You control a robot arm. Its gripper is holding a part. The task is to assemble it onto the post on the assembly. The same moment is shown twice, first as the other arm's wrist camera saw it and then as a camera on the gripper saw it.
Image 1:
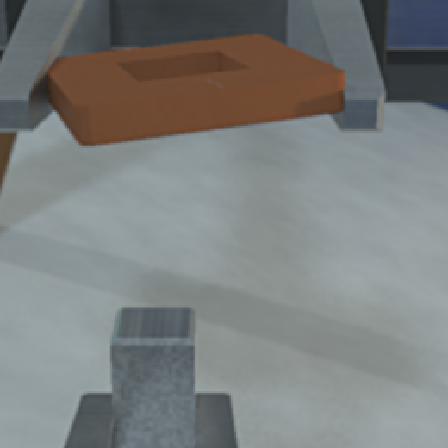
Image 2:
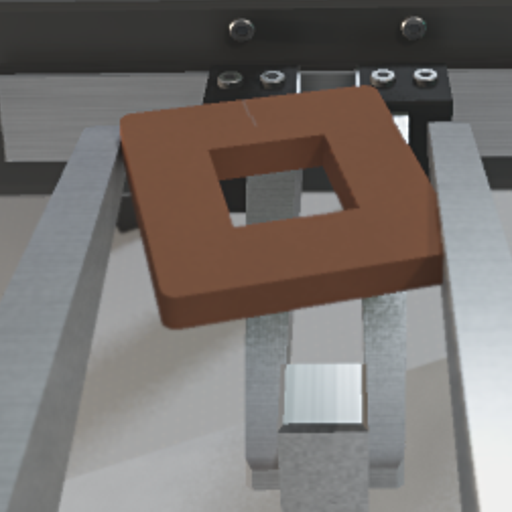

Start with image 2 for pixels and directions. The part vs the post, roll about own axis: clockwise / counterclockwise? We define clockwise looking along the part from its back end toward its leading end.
Counterclockwise

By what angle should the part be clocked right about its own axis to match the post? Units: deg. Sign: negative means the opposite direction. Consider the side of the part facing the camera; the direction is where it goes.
-16

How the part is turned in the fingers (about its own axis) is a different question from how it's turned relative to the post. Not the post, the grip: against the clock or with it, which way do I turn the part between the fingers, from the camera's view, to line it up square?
with

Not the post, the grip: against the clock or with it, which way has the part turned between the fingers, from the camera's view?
against

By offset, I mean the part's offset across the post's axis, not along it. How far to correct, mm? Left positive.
-4.2 mm

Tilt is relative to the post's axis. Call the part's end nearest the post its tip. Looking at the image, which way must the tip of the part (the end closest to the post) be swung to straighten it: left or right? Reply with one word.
right

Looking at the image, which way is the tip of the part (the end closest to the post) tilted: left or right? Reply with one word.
left

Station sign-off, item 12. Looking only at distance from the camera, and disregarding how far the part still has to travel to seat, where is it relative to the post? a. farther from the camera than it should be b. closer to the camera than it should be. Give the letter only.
b

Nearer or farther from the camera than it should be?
nearer
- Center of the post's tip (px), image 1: (154, 322)
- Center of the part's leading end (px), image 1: (183, 102)
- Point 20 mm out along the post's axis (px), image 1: (151, 178)
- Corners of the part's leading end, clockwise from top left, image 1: (41, 93), (262, 66), (349, 112), (79, 148)
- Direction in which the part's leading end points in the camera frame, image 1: [0.06, 0.93, 0.37]
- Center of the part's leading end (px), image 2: (280, 210)
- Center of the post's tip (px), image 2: (322, 392)
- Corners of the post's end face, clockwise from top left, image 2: (286, 364), (360, 363), (361, 422), (283, 423)
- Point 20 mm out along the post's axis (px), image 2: (319, 269)
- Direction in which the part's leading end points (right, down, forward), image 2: [-0.05, 0.87, 0.48]
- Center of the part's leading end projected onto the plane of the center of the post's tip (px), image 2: (289, 400)
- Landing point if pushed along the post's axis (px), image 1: (185, 318)
